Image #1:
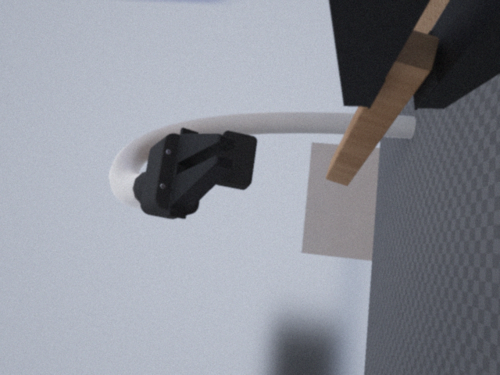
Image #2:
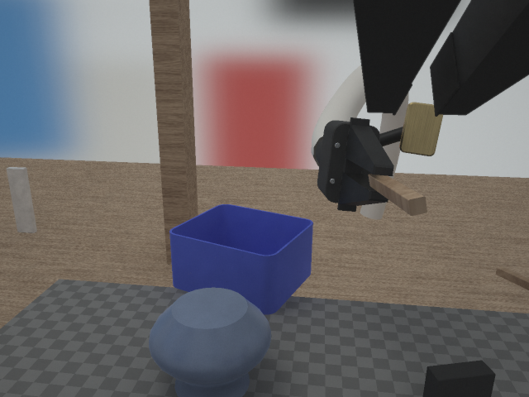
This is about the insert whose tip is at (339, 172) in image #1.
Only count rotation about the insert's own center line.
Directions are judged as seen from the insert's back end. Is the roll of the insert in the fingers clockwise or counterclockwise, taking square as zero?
clockwise
